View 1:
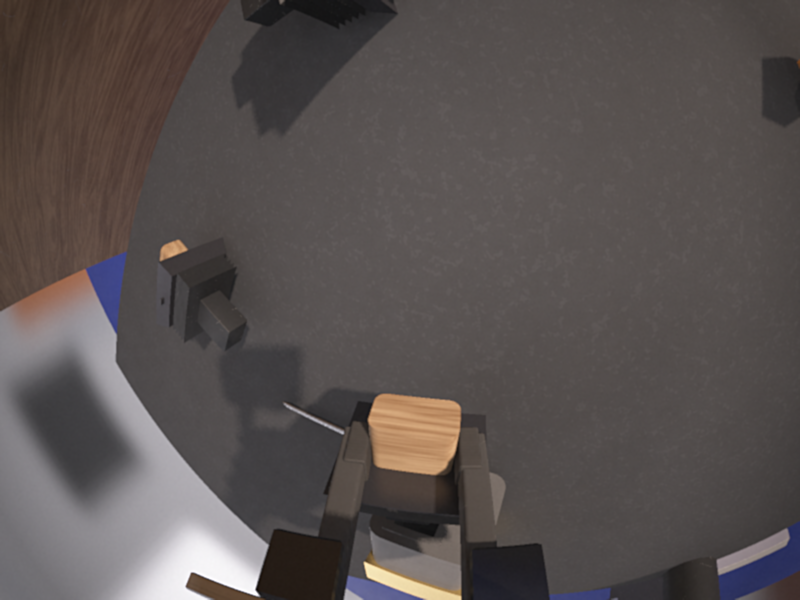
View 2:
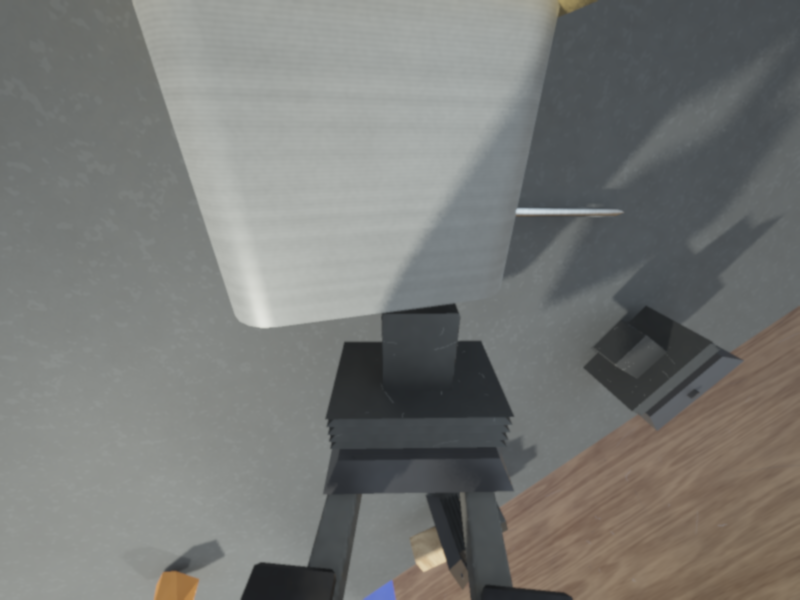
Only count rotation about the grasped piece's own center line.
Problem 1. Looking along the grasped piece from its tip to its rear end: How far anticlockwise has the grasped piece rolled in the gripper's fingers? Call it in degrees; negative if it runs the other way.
+5

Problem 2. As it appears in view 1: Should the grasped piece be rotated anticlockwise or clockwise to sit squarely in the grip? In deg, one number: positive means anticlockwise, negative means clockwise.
+5

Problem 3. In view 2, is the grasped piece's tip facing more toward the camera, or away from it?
toward
